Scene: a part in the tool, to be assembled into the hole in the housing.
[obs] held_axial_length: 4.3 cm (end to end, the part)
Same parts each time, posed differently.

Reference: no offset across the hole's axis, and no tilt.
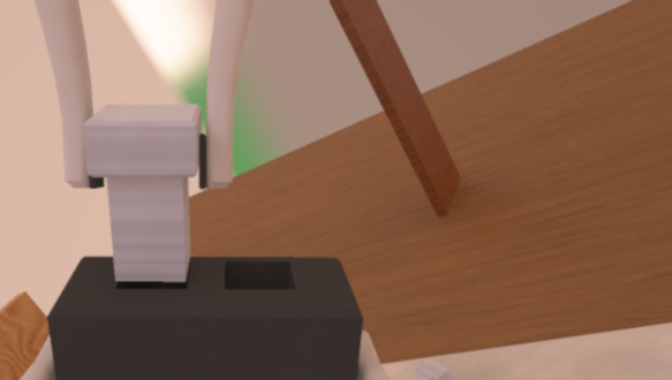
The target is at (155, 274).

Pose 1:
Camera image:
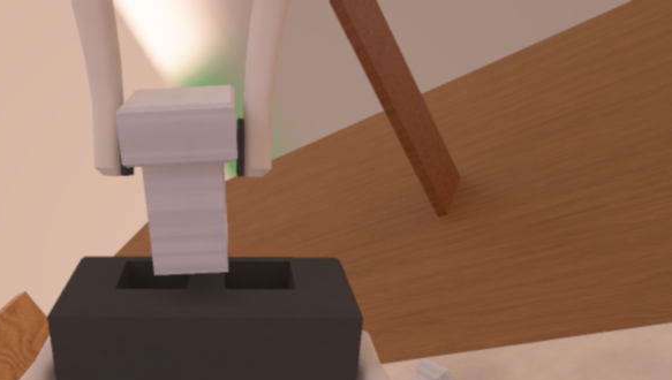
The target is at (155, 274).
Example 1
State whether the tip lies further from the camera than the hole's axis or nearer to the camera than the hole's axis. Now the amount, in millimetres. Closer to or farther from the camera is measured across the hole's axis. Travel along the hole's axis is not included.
Nearer, 7 mm
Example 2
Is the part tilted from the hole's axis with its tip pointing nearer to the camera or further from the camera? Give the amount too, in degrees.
Further, 1°
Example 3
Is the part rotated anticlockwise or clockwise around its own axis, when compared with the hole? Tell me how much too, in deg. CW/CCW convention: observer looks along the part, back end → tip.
0°
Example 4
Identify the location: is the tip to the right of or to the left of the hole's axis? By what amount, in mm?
Right, 11 mm
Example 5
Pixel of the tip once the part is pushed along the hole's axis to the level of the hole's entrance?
(194, 282)
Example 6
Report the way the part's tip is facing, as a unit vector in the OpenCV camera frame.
[0.05, 0.89, 0.45]

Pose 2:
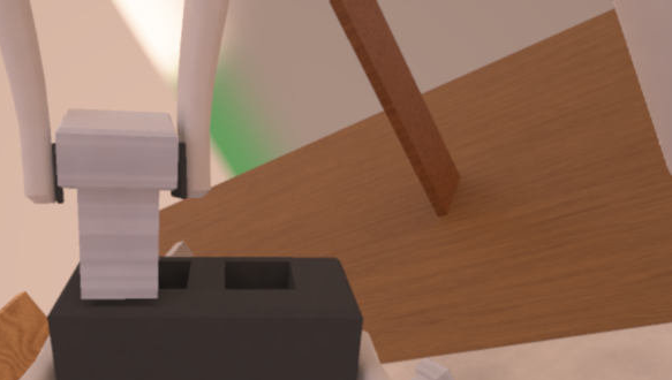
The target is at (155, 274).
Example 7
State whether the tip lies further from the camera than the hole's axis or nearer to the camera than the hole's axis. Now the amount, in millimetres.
Nearer, 9 mm
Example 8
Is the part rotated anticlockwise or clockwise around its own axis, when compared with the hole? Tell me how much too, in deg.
Anticlockwise, 9°
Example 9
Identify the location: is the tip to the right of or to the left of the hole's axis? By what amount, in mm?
Left, 10 mm
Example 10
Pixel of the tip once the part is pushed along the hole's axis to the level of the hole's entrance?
(120, 290)
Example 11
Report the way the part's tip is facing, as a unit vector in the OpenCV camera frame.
[-0.07, 0.91, 0.42]
